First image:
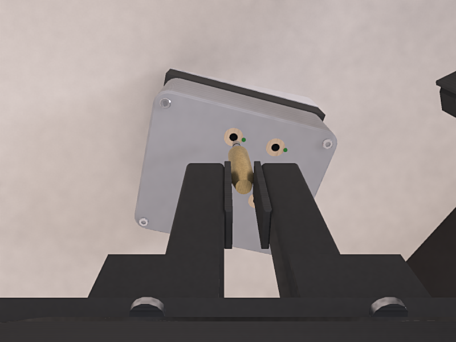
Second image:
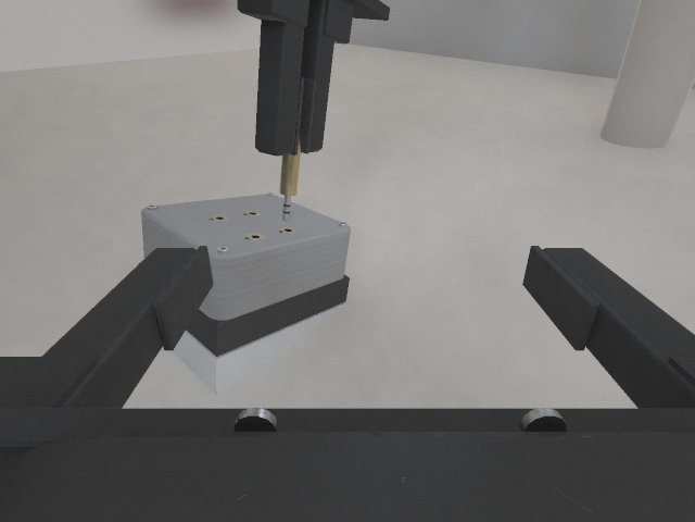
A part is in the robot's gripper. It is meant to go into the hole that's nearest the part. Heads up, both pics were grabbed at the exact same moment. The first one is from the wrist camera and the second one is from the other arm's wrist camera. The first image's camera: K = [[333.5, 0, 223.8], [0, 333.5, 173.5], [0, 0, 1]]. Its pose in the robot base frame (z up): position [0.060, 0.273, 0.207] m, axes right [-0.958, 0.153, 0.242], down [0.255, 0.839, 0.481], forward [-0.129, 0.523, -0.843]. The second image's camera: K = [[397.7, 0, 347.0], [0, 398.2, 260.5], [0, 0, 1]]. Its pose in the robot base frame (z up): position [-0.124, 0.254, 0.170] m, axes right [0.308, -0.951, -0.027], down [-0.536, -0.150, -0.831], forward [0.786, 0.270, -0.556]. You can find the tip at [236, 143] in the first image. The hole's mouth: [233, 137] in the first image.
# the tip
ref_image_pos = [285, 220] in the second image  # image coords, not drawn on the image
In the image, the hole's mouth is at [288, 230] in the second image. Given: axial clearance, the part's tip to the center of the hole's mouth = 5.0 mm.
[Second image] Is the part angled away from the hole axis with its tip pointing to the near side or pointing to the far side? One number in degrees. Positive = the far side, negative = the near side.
2
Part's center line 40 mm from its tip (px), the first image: [243, 184]
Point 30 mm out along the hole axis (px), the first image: [235, 164]
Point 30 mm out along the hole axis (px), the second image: [293, 170]
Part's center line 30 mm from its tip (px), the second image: [291, 159]
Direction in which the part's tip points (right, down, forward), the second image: [-0.15, 0.90, 0.42]
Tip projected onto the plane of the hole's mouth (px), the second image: [284, 230]
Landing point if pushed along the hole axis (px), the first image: [235, 139]
